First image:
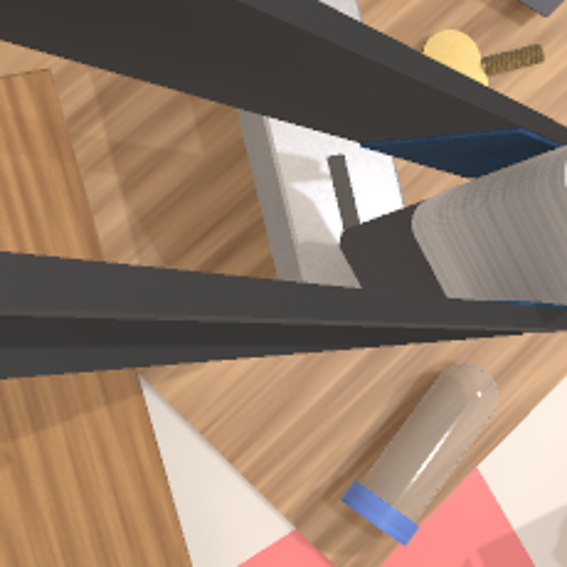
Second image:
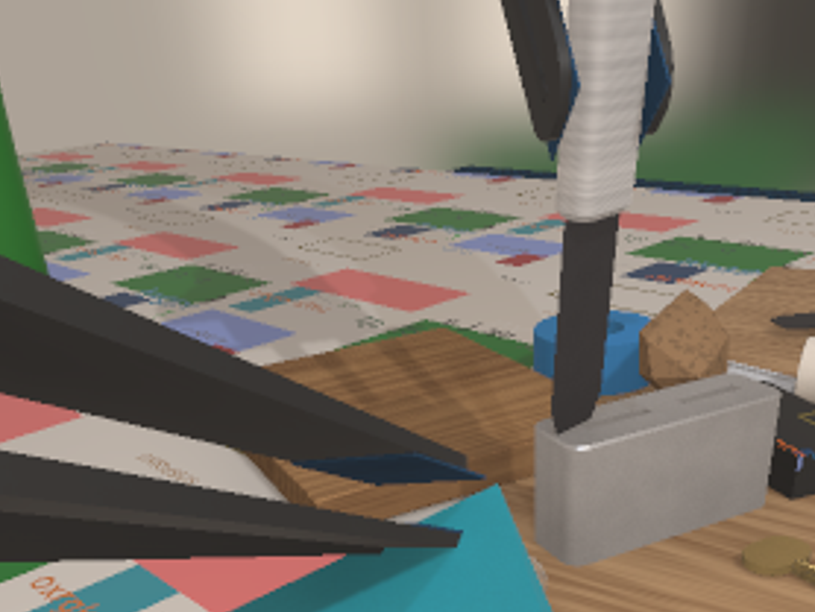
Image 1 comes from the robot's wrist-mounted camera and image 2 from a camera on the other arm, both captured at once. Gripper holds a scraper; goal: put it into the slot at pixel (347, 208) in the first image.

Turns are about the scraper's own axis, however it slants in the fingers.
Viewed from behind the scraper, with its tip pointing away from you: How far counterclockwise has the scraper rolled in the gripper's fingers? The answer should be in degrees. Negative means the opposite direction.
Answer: 29.8
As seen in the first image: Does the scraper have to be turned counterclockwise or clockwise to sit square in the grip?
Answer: Clockwise
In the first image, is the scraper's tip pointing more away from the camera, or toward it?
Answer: Away
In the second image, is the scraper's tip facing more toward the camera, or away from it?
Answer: Away
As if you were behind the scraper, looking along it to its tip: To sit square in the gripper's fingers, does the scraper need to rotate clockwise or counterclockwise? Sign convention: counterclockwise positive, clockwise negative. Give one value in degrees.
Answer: -29.8
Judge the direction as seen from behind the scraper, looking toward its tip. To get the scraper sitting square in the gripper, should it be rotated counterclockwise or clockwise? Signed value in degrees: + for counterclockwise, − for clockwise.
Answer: -29.8
